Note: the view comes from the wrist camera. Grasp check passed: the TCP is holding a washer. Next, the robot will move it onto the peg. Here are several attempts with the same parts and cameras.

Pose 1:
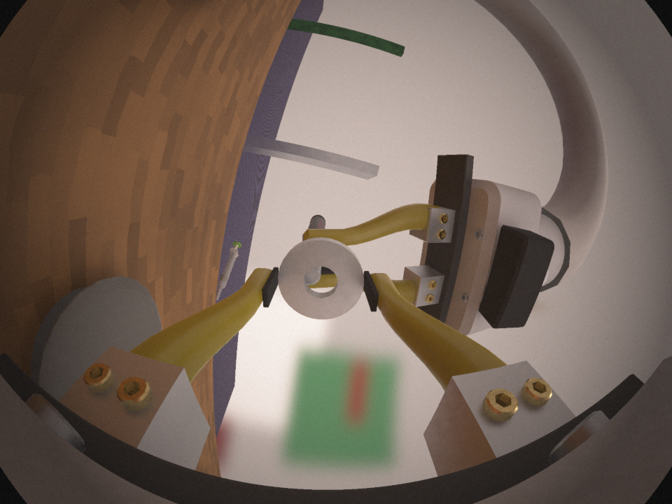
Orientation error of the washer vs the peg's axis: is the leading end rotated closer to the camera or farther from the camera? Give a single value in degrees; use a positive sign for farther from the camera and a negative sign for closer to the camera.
0
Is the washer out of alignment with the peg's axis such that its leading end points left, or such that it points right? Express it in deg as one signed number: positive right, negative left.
3
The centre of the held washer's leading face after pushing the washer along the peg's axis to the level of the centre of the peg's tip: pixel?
(321, 276)

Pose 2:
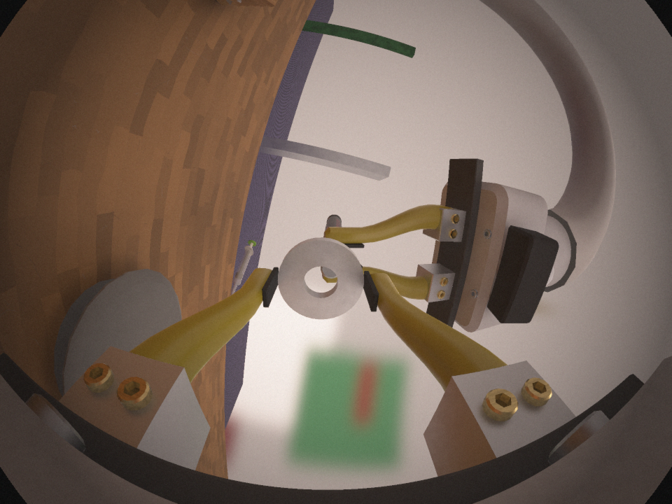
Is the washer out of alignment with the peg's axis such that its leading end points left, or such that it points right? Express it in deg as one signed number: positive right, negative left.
-3
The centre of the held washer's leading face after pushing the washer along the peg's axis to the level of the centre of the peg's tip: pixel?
(322, 268)

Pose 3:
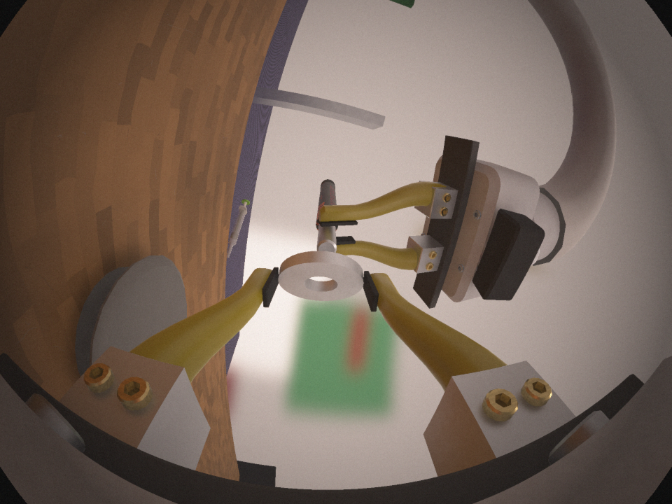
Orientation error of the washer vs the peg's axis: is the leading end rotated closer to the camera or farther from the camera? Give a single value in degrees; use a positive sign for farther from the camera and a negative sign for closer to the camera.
-27
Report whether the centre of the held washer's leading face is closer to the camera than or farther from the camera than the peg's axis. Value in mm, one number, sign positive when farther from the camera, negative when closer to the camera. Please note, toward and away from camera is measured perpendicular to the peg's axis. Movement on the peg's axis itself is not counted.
0
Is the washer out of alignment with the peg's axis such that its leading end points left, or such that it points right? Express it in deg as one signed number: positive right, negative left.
1
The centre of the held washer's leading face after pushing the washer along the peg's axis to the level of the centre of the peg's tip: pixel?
(322, 249)

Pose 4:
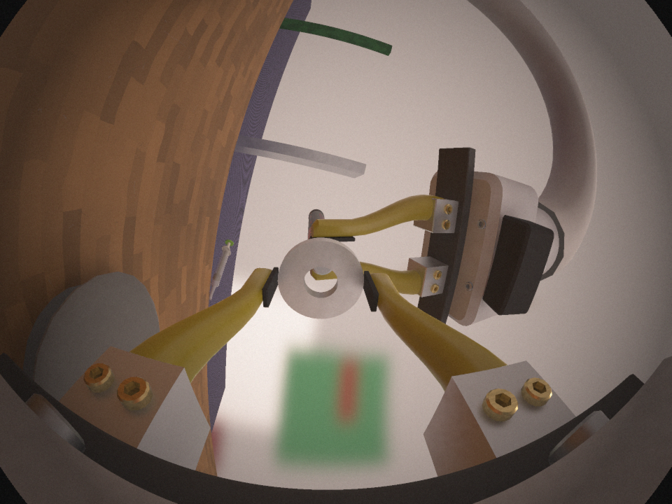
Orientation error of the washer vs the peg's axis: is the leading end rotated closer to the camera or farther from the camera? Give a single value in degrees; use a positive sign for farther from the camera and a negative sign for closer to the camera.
-1
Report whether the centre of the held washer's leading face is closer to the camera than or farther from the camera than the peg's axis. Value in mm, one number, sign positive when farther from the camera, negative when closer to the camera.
5
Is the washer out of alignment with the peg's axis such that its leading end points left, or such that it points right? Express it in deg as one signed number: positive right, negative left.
2
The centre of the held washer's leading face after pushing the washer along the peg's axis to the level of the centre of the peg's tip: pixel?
(320, 276)

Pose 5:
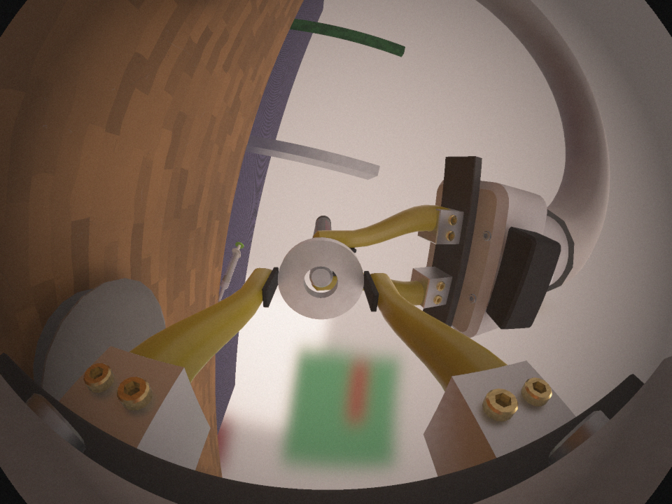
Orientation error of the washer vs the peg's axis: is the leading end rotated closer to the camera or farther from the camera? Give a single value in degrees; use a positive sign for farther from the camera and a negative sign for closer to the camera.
0
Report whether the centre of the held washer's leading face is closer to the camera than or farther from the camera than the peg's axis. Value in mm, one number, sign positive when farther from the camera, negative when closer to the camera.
0
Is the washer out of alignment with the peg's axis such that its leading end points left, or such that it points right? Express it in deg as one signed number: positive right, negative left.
0
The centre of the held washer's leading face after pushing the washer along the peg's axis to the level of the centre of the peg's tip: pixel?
(321, 277)

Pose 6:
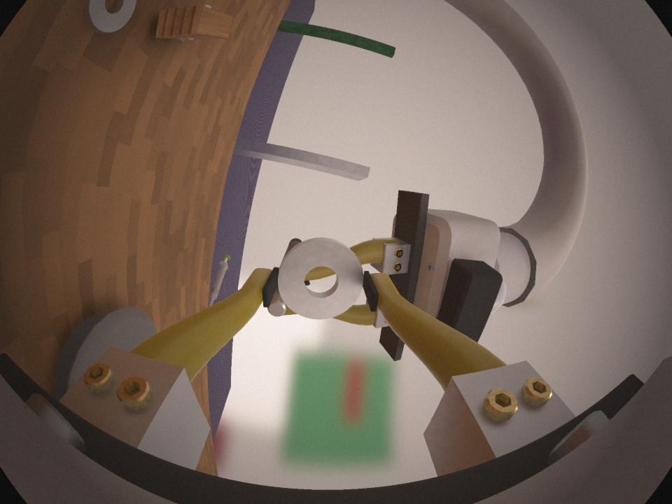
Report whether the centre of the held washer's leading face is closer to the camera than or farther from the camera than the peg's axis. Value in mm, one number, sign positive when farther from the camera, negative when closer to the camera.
-26
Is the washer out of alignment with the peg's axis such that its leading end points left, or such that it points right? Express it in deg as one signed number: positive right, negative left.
-5
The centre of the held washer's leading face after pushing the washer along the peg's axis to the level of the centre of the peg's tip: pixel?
(319, 264)

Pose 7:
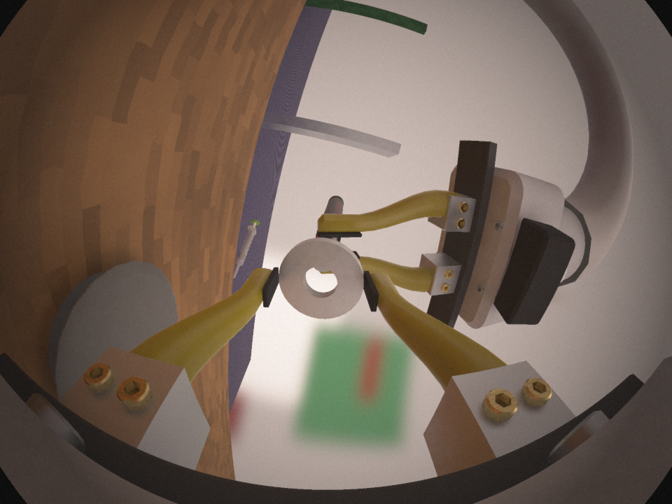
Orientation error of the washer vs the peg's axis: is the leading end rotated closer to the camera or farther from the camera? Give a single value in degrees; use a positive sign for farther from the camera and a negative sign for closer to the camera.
3
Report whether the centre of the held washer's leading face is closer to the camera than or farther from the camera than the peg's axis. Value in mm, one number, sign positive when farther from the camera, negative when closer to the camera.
5
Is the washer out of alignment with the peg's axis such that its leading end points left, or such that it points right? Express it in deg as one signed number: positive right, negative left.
4
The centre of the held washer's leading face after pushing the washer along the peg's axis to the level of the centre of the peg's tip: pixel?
(322, 274)

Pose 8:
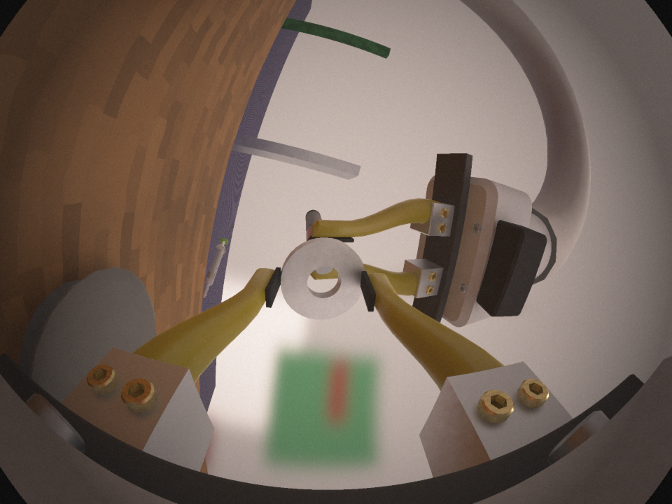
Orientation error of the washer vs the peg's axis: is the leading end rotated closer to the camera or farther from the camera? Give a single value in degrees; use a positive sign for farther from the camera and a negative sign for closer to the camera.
-1
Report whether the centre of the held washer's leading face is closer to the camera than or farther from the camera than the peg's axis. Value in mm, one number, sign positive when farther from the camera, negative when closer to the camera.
4
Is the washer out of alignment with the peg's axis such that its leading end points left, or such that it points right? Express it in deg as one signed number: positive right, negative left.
-6
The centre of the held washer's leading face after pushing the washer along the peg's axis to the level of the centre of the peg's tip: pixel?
(321, 274)
